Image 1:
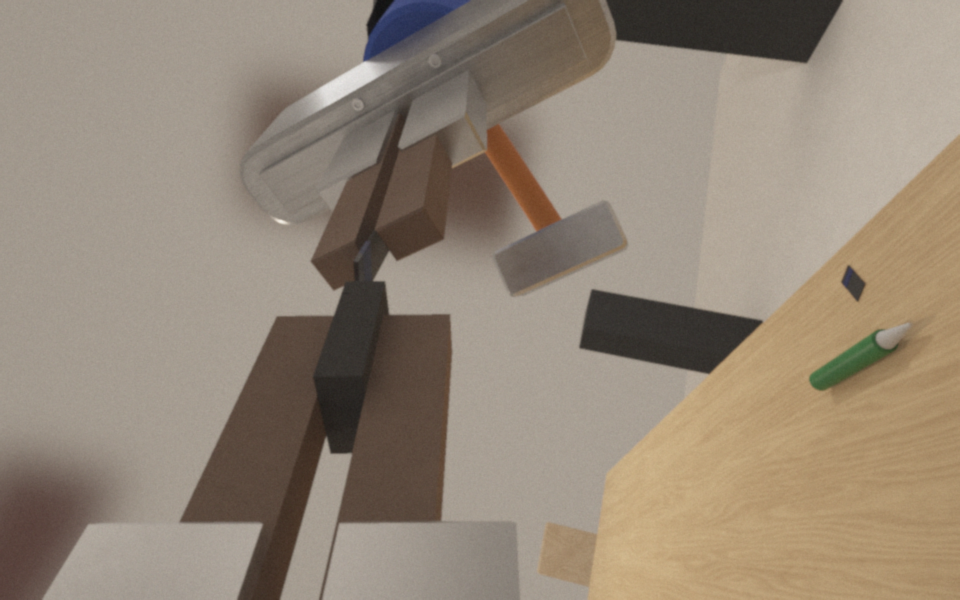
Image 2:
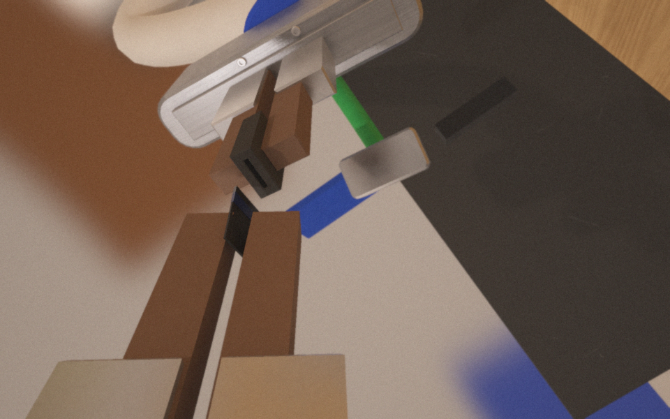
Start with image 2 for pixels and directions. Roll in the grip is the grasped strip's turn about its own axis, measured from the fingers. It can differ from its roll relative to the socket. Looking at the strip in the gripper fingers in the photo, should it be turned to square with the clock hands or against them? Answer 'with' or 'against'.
with
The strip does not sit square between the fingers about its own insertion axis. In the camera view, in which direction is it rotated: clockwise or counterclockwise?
Counterclockwise
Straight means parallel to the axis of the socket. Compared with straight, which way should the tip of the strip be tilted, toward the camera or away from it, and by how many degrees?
Toward the camera, 7°
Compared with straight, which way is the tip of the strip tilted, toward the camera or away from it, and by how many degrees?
Away from the camera, 7°
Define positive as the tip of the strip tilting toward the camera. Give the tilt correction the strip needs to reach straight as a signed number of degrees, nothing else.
7
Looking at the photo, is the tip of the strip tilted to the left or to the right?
To the left.
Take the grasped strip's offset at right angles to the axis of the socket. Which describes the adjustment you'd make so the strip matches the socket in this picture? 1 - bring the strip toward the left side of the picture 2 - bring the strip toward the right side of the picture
2
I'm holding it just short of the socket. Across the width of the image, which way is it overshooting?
To the left.
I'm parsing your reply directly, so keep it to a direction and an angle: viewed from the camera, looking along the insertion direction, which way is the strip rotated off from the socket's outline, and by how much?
counterclockwise 4°
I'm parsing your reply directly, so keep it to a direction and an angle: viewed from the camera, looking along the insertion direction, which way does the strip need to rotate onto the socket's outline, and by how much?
clockwise 4°
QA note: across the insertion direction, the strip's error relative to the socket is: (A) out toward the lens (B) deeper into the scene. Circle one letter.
B
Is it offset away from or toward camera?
Away
